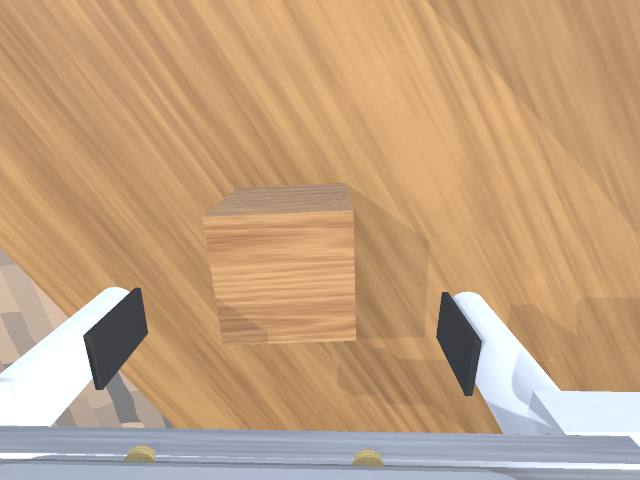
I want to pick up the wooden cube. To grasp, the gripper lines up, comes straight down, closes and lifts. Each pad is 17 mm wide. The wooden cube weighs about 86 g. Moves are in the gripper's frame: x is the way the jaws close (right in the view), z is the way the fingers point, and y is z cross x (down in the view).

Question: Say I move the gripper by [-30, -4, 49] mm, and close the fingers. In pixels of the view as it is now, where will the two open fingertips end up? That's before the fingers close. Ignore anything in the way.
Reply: [127, 245] and [339, 248]

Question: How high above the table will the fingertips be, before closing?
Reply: 23 mm

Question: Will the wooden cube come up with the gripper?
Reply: No
